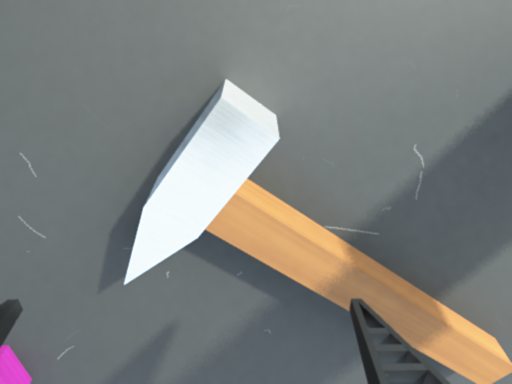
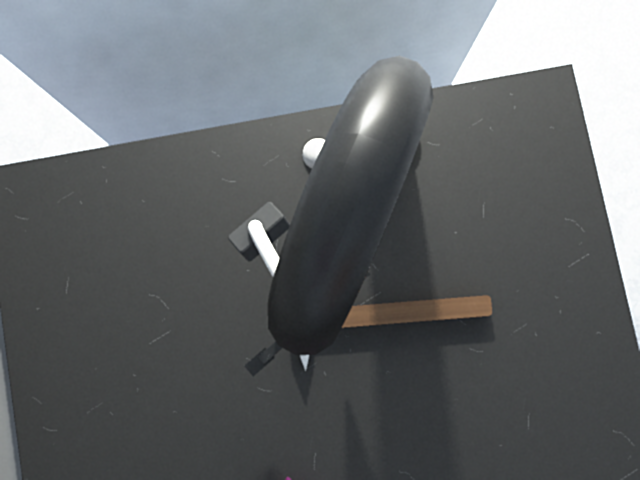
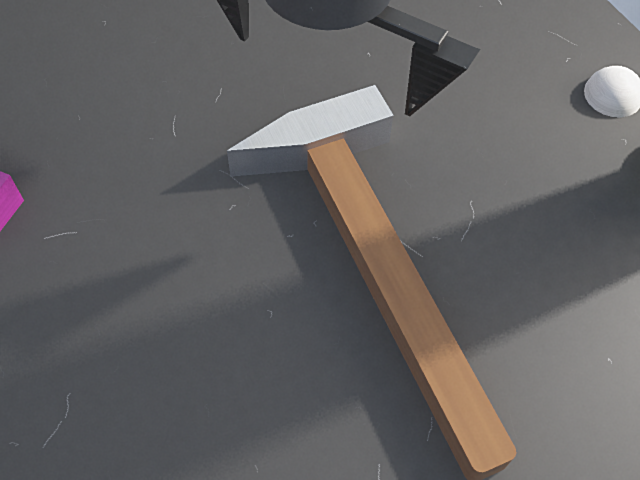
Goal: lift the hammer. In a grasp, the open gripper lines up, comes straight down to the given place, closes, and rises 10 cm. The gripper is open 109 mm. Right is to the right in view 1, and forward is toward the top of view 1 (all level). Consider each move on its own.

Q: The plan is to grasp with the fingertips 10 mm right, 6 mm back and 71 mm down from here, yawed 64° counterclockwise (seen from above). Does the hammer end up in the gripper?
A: Yes

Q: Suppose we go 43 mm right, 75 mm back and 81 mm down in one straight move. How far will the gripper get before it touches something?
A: About 90 mm

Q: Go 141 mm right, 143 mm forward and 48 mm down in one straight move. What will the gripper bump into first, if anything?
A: Nothing

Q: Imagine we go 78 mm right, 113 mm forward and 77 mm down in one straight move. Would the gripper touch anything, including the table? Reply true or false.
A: false
